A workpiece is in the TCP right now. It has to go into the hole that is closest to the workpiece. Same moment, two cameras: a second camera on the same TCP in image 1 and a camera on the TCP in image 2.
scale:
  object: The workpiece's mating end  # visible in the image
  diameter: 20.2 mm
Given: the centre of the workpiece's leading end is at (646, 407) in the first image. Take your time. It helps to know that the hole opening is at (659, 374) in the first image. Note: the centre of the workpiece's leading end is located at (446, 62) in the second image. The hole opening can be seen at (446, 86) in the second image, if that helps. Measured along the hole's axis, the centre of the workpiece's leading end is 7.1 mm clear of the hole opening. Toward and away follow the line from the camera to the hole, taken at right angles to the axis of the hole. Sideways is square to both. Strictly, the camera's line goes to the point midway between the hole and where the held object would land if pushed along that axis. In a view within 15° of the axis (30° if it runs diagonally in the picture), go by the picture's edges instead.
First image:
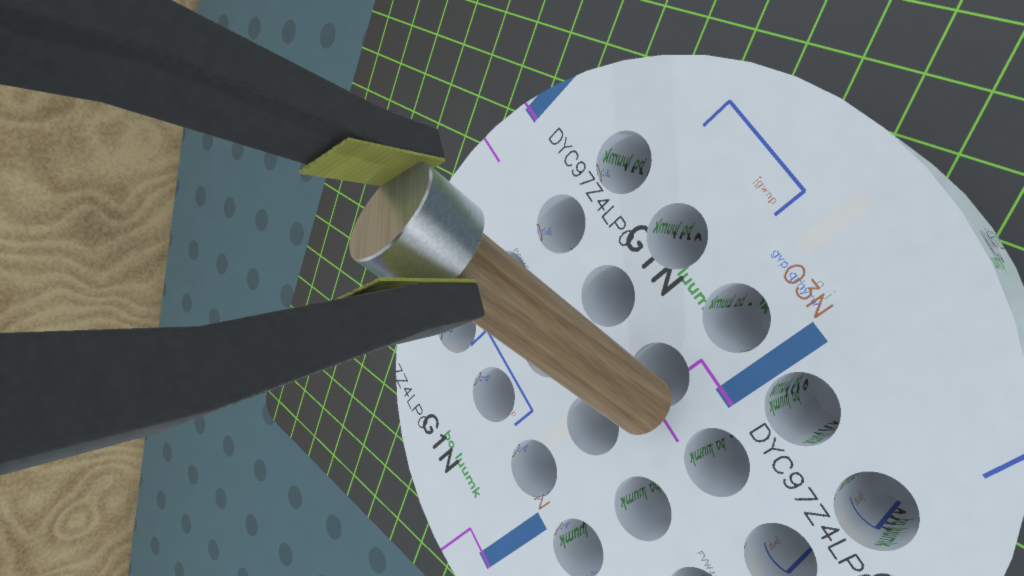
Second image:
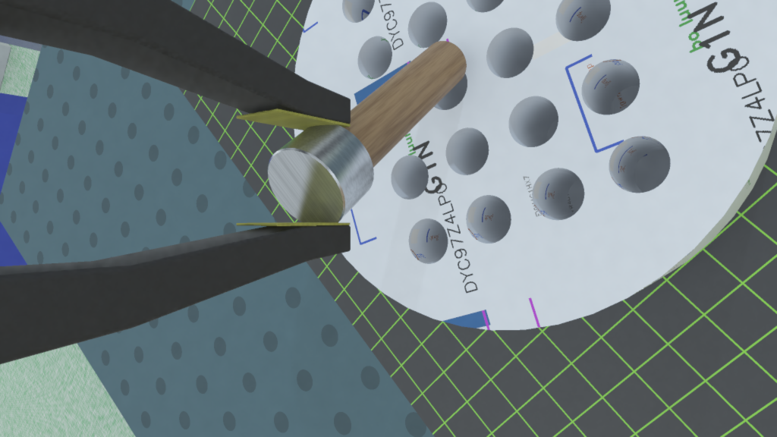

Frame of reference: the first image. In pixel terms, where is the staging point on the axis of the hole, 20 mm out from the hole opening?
(629, 381)

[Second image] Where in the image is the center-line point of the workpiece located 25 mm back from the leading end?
(422, 83)

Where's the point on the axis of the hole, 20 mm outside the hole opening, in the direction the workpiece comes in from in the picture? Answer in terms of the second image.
(424, 77)

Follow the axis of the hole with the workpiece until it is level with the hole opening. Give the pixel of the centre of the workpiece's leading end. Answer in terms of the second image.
(454, 65)

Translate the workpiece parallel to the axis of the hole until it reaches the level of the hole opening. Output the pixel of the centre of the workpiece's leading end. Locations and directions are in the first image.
(656, 404)

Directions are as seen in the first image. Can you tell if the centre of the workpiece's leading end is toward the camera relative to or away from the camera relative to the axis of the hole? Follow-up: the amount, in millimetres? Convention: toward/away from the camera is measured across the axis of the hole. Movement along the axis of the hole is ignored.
3.9 mm away

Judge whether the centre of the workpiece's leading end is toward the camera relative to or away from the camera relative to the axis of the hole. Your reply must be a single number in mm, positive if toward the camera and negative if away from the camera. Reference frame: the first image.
-3.9

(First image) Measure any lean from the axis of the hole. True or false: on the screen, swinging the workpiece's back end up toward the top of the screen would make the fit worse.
True

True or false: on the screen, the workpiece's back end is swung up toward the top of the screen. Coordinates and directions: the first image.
True

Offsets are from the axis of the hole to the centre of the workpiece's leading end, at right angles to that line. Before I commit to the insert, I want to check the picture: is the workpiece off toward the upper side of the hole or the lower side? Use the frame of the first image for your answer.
It's off toward the lower side in the picture.

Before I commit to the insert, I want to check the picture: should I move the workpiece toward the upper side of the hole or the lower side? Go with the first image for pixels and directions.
Move it toward the upper side in the picture.
